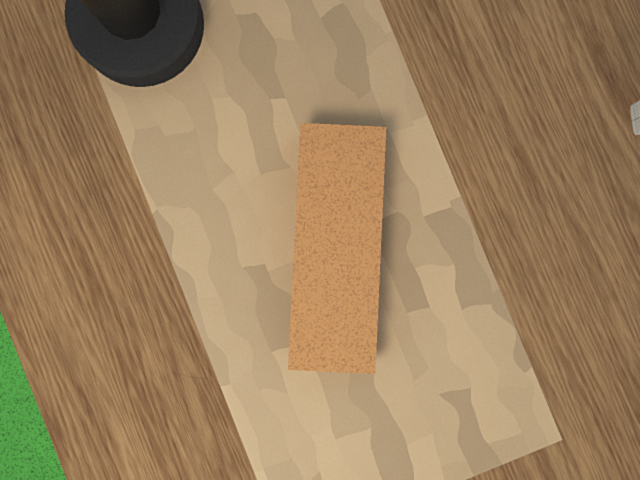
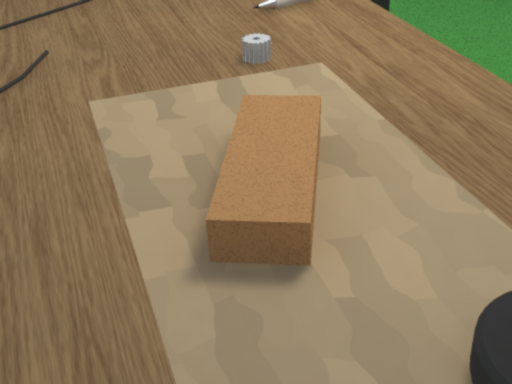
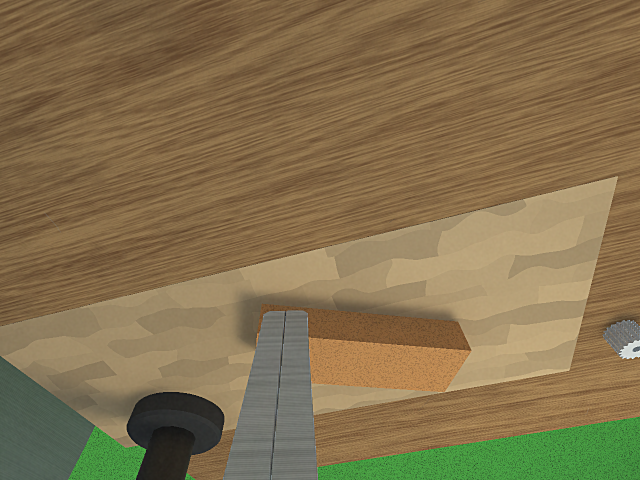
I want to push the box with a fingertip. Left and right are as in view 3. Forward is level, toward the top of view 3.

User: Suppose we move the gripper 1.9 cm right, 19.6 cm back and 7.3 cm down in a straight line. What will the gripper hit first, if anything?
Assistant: Nothing
